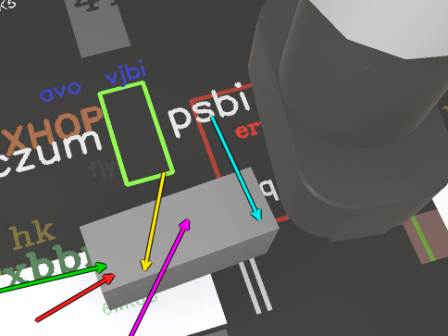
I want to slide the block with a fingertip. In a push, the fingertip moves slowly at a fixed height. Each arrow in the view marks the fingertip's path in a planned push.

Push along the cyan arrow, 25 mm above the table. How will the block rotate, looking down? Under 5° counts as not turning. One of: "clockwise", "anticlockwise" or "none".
clockwise
